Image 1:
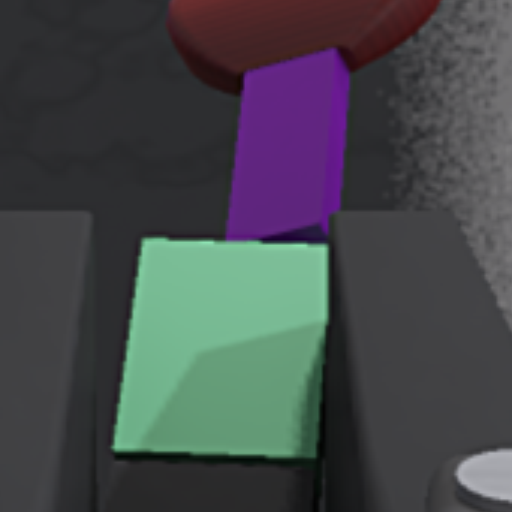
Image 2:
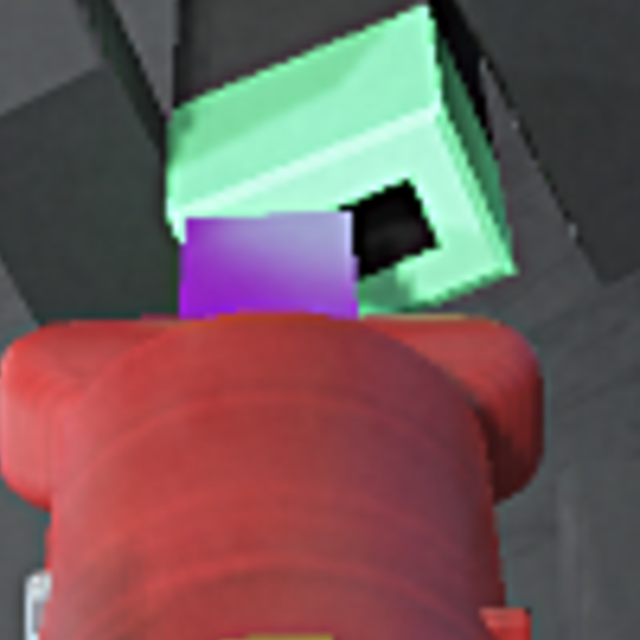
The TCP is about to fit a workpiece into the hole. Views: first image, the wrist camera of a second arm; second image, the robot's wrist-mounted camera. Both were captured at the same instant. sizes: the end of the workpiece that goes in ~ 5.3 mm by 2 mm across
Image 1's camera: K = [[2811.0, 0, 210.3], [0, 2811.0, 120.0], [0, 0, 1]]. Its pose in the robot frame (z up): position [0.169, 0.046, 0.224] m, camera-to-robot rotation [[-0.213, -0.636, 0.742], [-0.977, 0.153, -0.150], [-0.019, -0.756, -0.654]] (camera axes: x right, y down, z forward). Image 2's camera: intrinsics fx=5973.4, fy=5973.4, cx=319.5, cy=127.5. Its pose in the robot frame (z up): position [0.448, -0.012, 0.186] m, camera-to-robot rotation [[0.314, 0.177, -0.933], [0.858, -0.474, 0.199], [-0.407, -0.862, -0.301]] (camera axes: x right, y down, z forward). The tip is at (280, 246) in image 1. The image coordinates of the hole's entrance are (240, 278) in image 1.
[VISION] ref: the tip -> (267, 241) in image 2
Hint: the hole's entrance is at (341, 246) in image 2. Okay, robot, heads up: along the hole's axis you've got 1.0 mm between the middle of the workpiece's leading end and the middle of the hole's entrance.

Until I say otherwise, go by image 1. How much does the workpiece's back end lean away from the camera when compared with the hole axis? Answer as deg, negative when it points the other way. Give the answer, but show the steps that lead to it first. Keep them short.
Tip at (280, 246)
10 mm back along its center line: (293, 108)
If it were straight, that would be at (293, 108)
The difference has a component of 0.0 px nearer to the camera
At about 13.31 px/mm, that's 0.0 / 13.31 = 0.0 mm
Its back end leans asin(0.0 / 10) = 0° that way
So: 0
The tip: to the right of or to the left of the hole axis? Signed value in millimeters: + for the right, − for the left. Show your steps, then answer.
Tip at (280, 246), hole at (240, 278)
Gap along the axis ≈ 1.0 mm
Pushed straight in, it lands at (279, 261)
Its miss has a component of 36.7 px to the right
Scale that way ≈ 19.67 px/mm
Offset = 36.7 / 19.67 = 1.9 mm
So: 1.9
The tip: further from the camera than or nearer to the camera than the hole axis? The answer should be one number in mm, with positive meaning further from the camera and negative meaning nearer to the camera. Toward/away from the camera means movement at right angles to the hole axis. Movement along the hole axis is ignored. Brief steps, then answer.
Image 1: tip at (280, 246), hole at (240, 278)
Image 2: tip at (267, 241), hole at (341, 246)
Let g be the gap along the axis, d the offset away from image 1's camera, and s the offset to the right in image 1
s ≈ 1.9 mm
In image 1 it looks 1.8 mm out along the axis: 0.75 g - 0.67 d + 0.01 s = 1.8
In image 2 it looks -0.3 mm out along the axis: 0.27 g + 0.87 d + 0.41 s = -0.3
Solving: g = 1.0 mm, d = -1.5 mm
So: -1.5
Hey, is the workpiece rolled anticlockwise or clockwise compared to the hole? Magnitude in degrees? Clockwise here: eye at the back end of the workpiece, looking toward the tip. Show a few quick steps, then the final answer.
Across its tip, its midline runs from (233, 258) to (328, 234)
Matched to the hole, that would run from (228, 244) to (333, 248)
So it's rolled about 22° clockwise
So: 22° clockwise
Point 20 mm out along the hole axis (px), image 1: (269, 13)
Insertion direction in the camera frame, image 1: [-0.09, 0.70, -0.71]
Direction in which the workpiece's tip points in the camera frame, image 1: [-0.09, 0.70, -0.71]
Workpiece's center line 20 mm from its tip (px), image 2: (270, 429)
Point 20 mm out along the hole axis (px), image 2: (353, 433)
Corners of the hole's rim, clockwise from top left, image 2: (241, 245), (411, 176), (441, 247), (272, 316)
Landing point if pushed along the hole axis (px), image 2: (267, 232)
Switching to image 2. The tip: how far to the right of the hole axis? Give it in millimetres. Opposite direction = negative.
-2.4
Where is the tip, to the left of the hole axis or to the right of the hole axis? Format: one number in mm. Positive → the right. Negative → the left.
-2.4
